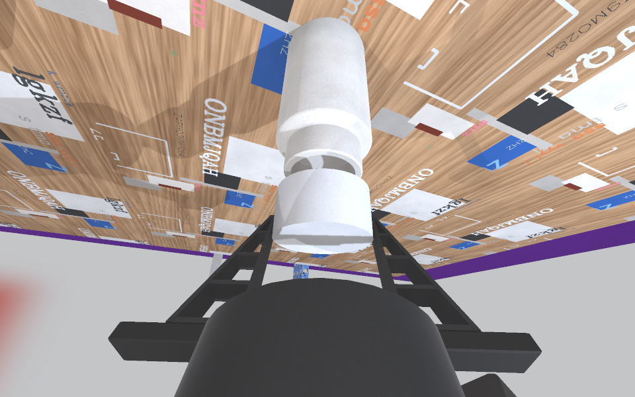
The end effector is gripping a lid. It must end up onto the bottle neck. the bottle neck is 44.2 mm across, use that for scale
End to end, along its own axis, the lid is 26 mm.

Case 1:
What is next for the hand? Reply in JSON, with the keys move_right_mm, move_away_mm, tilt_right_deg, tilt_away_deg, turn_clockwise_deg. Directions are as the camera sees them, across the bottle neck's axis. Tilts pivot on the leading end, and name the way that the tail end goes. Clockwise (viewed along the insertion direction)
{"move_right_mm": -0.5, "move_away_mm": -0.3, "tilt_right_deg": 0, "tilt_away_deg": 0, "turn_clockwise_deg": 0}

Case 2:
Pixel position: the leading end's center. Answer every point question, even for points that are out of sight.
(323, 193)

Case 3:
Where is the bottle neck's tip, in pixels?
(322, 175)

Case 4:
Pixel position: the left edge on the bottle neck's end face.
(285, 174)

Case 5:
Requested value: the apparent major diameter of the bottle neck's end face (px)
76 px

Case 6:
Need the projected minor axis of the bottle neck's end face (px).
42 px

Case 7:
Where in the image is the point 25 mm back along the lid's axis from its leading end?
(322, 238)

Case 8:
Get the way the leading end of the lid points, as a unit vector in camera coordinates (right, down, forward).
[0.03, -0.89, 0.46]

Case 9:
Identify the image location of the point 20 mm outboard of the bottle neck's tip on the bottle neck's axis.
(322, 207)

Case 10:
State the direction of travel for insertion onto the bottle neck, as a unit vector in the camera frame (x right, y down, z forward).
[0.03, -0.89, 0.46]

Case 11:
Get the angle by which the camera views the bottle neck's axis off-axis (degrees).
57°

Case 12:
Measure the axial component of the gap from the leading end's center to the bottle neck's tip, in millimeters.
12 mm

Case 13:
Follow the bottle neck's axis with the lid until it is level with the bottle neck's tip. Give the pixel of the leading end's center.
(323, 175)
